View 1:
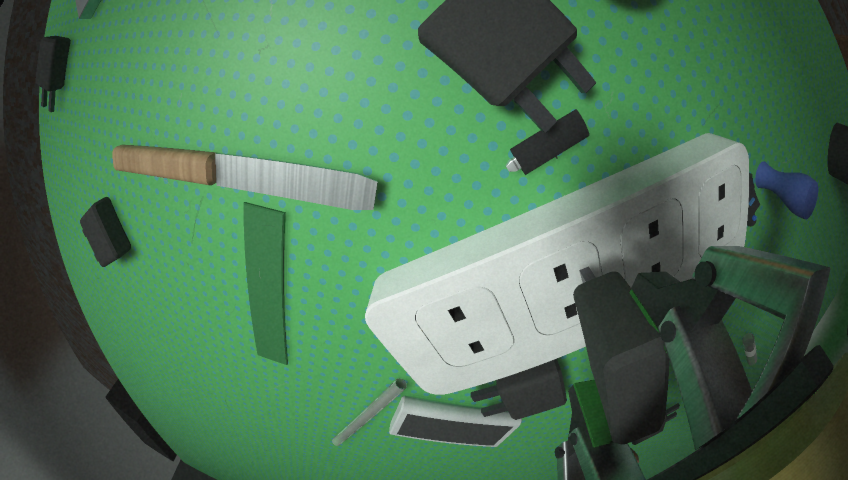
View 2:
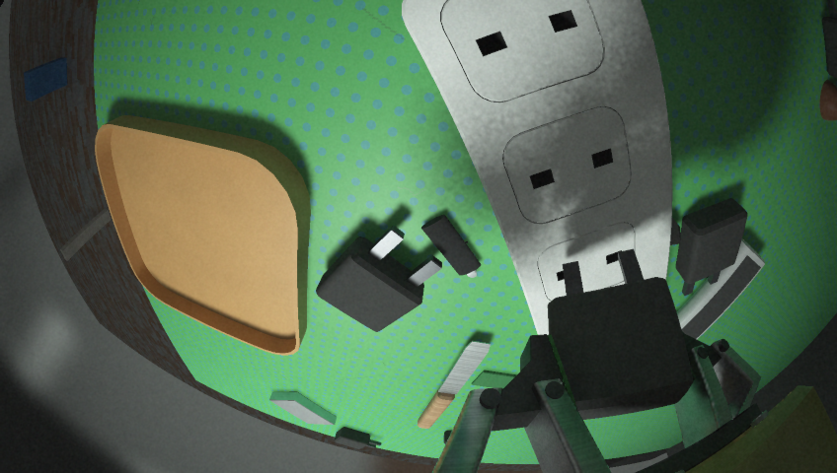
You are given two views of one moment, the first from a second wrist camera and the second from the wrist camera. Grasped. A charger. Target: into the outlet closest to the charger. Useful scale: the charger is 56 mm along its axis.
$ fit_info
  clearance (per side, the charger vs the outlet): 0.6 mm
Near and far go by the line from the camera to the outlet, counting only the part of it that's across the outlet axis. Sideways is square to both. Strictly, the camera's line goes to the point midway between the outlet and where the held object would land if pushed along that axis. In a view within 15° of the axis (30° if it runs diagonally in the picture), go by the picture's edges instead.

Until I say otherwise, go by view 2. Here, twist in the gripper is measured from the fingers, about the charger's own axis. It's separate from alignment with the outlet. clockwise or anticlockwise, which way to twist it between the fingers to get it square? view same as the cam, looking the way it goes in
clockwise
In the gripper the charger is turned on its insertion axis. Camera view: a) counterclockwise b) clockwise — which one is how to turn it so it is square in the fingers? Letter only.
b
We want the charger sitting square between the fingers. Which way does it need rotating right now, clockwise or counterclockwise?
It needs rotating clockwise, by 30°.
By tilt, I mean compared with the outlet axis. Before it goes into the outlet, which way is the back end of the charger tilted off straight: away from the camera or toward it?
The back end is tilted 3° away from the camera.
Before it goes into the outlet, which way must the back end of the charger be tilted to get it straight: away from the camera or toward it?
The back end must be tilted 3° toward the camera.
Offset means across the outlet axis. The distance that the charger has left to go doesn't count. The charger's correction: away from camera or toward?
Away from the camera.
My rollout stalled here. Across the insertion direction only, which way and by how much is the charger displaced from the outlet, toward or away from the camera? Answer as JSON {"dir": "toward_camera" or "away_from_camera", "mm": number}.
{"dir": "toward_camera", "mm": 7.7}
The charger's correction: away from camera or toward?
Away from the camera.
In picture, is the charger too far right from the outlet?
Yes
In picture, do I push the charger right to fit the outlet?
No
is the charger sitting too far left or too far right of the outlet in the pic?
too far right
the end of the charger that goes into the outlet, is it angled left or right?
right
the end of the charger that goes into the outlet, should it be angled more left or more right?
left
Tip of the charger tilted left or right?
Right
